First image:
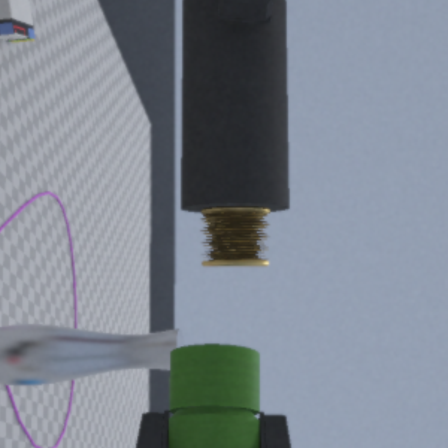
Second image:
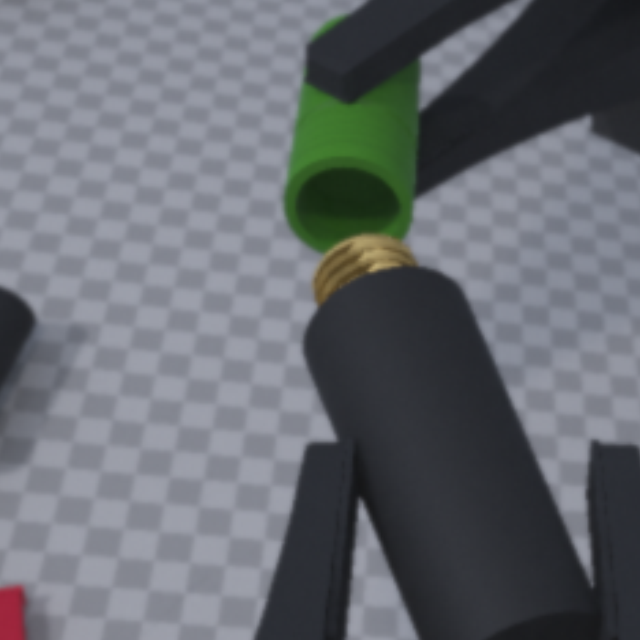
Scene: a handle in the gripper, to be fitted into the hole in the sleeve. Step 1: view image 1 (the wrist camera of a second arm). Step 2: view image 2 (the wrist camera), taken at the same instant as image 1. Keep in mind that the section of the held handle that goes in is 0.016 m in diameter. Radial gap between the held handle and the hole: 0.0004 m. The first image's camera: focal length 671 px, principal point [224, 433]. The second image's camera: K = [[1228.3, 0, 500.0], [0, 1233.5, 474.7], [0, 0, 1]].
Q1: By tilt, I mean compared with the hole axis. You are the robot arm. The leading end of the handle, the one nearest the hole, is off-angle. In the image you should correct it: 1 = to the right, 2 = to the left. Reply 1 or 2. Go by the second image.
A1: 1
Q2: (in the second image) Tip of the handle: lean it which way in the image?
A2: Right
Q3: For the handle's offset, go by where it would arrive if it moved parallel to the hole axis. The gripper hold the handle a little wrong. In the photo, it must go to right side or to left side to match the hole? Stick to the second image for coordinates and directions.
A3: Left side
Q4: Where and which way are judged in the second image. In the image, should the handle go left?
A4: Yes
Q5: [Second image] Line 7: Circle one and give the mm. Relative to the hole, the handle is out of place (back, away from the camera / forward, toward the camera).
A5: Forward, toward the camera, 4.8 mm
